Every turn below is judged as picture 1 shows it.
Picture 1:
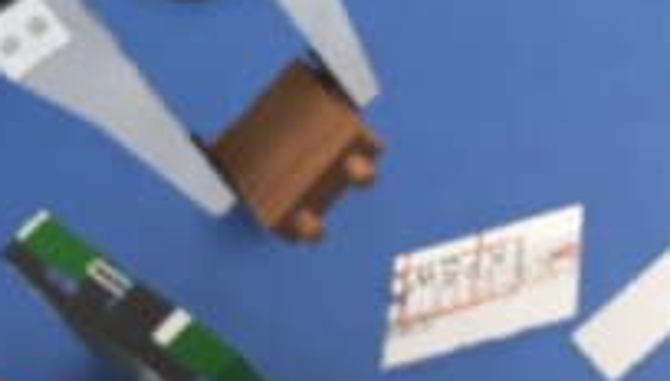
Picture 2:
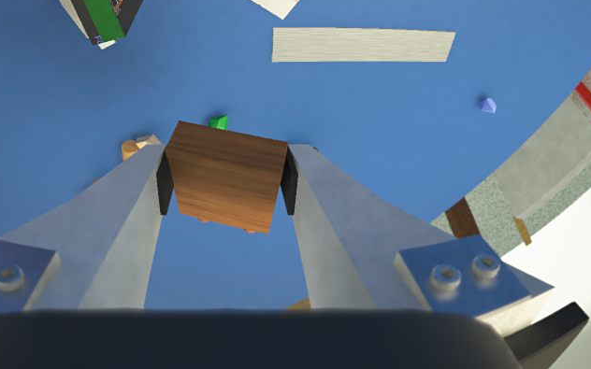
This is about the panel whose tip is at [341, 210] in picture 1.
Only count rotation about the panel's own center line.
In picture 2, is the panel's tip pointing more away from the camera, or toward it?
away
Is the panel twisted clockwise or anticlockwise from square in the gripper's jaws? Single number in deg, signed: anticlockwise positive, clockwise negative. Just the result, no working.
15
